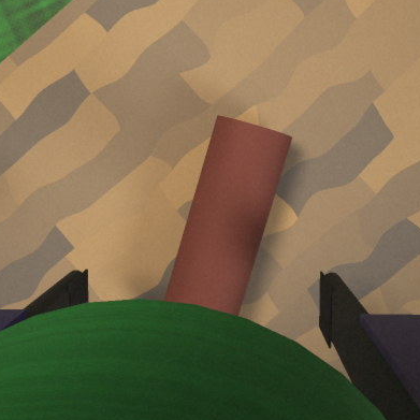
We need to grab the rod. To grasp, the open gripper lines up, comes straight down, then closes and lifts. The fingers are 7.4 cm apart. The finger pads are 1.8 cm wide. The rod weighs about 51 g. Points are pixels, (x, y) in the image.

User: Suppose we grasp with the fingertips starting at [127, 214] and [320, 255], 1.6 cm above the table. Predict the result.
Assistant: It's held firmly, and lifts cleanly.
